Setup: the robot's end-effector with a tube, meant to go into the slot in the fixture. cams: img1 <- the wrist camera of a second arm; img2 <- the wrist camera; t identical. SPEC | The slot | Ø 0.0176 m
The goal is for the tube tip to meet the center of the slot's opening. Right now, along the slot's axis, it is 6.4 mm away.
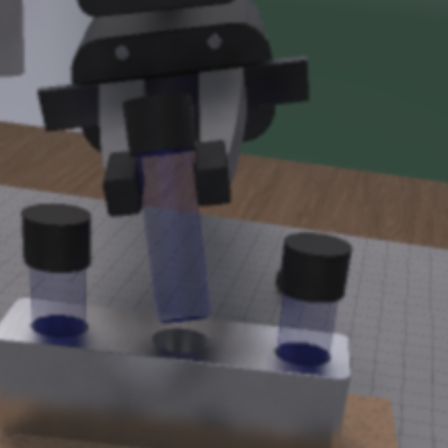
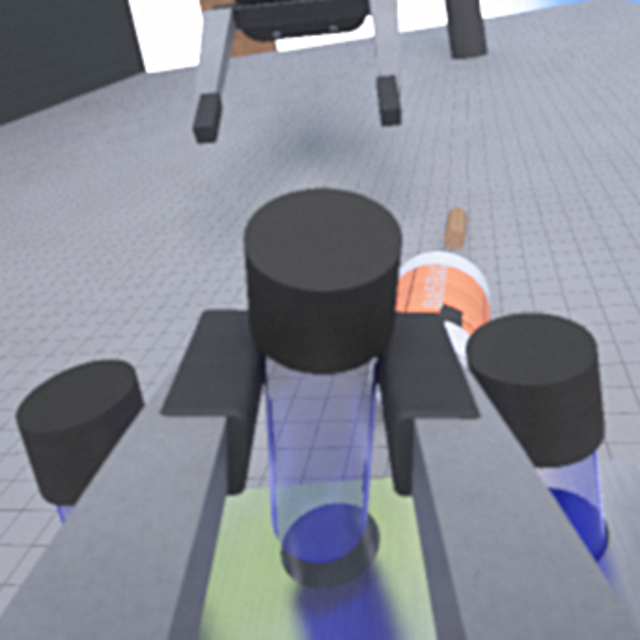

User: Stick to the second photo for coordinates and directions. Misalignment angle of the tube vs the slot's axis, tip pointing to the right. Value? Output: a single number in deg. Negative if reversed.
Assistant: -7
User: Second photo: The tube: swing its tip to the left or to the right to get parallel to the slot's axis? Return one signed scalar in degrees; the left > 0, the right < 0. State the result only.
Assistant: -7
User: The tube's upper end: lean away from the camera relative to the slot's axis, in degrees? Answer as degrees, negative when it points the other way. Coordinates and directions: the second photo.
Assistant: -19
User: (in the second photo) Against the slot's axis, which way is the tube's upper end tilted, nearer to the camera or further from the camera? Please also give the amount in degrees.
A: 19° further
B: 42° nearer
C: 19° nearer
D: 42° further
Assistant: C
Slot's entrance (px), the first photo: (181, 339)
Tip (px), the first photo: (184, 319)
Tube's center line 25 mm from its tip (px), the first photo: (173, 232)
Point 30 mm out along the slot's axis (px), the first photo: (186, 242)
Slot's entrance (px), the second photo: (330, 542)
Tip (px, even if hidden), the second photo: (319, 514)
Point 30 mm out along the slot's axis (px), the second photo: (297, 391)
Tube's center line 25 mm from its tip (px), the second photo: (320, 420)
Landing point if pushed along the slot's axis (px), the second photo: (326, 545)
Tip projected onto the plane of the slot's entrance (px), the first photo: (183, 339)
